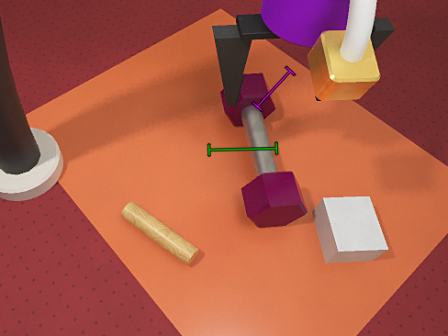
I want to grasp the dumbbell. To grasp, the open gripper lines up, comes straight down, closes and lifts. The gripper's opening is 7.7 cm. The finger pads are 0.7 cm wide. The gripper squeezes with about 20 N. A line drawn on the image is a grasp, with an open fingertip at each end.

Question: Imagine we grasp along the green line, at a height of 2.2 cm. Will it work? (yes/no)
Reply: yes
